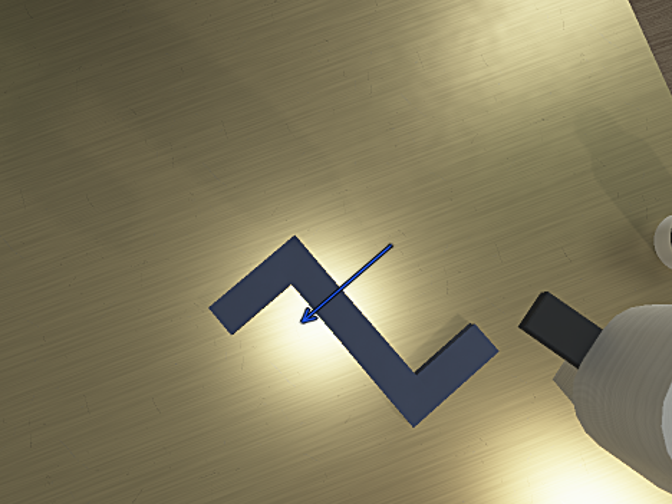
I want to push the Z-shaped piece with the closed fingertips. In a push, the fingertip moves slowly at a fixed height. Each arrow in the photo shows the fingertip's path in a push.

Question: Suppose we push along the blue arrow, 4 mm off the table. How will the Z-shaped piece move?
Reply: It slides, and turns counterclockwise by about 25° (seen from above).
